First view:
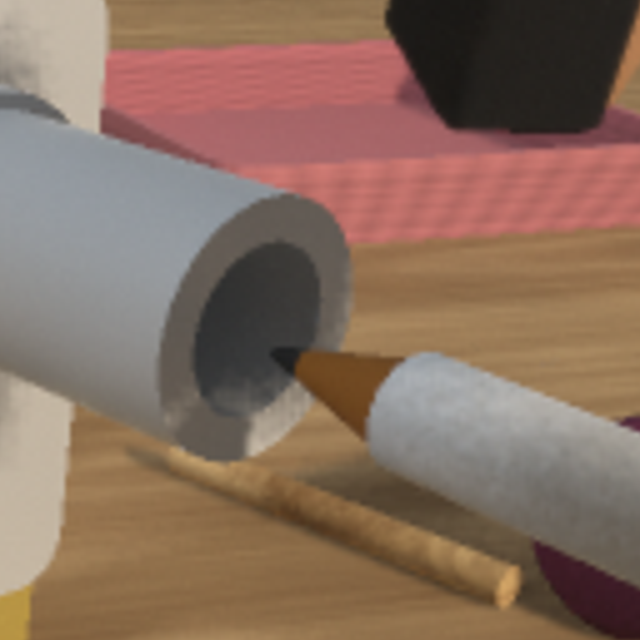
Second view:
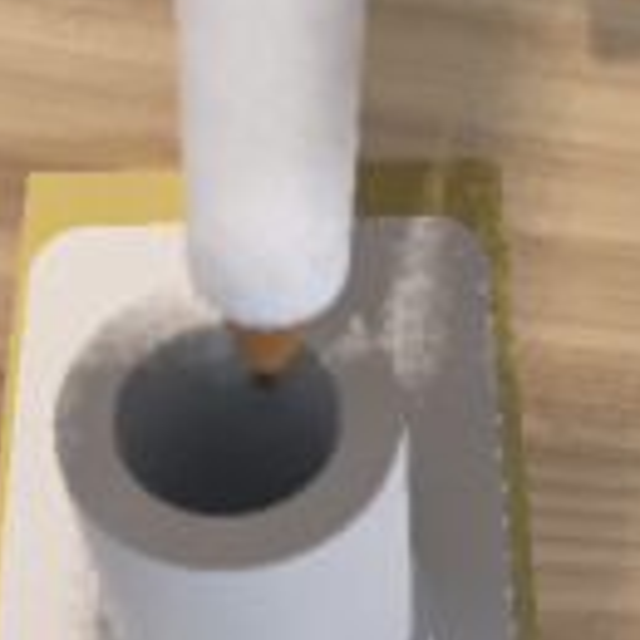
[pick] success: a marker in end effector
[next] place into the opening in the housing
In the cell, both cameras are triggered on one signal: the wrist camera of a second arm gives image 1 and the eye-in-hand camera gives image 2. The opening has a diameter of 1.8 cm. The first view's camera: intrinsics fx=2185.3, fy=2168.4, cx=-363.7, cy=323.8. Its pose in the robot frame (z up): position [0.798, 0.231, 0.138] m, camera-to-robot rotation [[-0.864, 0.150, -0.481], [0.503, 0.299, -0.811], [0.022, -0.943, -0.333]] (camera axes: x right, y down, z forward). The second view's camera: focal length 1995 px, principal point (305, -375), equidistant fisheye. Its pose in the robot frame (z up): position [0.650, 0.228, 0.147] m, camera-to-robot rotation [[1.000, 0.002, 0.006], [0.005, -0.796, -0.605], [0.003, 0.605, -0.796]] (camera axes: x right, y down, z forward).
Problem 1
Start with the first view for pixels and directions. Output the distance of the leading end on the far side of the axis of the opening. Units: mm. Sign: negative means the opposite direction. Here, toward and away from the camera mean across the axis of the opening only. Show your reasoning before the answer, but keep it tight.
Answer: The first view: leading end at (275, 352), opening at (258, 330)
The second view: leading end at (265, 382), opening at (227, 416)
Let g be the gap along the axis, d the offset away from the first view's camera, and s the offset downward in the first view
s ≈ 1.4 mm
In the first view it looks 2.2 mm out along the axis: 0.8 g + 0.6 d = 2.2
In the second view it looks 3.3 mm across the axis (right is positive): -0.84 d + 0.55 s = 3.3
Solving: g = 5.0 mm, d = -3.0 mm
Answer: -3.0
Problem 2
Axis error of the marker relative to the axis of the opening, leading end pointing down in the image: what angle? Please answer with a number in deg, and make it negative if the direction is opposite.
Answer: -2
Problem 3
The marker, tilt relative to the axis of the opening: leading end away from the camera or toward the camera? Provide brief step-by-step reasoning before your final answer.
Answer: If it were straight, the marker would be seen about 54° from end-on
It's seen about 50° from end-on
Its tail end leans 54 - 50 = 4° toward the camera, so its leading end points away from the camera
Answer: away
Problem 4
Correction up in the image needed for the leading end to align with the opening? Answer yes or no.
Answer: yes
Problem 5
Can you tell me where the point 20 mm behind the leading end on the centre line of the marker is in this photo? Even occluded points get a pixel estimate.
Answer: (443, 425)
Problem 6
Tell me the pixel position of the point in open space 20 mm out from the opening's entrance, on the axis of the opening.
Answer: (432, 395)
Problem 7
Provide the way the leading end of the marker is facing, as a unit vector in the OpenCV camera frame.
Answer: [-0.49, -0.31, 0.82]
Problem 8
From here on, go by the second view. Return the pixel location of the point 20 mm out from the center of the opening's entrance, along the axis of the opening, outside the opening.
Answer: (202, 275)
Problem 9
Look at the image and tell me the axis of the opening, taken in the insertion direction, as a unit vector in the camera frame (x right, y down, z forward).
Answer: [0.06, 0.79, 0.60]
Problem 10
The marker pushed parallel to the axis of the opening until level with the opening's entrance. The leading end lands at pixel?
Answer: (270, 414)
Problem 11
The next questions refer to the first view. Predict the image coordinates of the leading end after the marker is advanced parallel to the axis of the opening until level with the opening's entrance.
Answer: (234, 337)
